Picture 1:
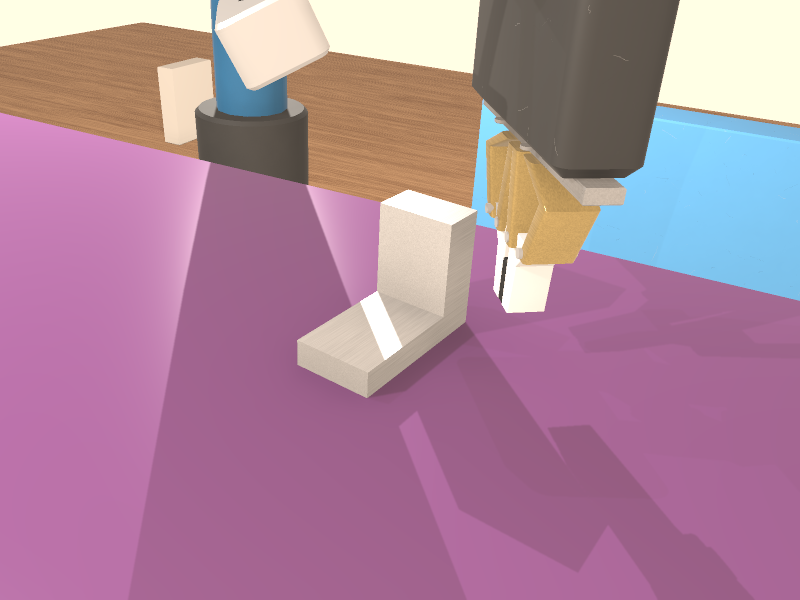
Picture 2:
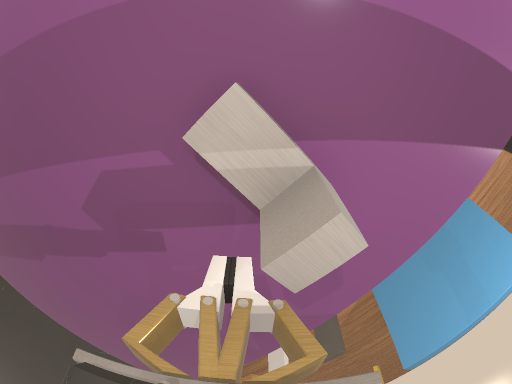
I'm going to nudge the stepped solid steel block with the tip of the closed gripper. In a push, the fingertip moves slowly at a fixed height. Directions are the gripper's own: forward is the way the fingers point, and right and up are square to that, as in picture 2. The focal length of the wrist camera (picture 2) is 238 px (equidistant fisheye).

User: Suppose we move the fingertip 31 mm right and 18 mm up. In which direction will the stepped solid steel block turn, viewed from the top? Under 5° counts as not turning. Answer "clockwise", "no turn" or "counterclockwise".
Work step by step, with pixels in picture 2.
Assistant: The push goes from (232, 267) to (290, 243).
In picture 2, it goes mostly right.
The center of mass is at (283, 191). Projected to the push's height, it's at (285, 199).
The push's line passes below the center of mass.
Pushing right, below the center of mass, turns it counterclockwise.
Answer: counterclockwise

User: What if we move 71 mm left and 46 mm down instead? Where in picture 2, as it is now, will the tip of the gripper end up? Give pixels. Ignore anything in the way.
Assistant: (140, 301)

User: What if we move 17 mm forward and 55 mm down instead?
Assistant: (236, 302)

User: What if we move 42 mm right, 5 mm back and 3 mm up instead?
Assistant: (308, 270)

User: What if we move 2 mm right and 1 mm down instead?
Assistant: (235, 268)
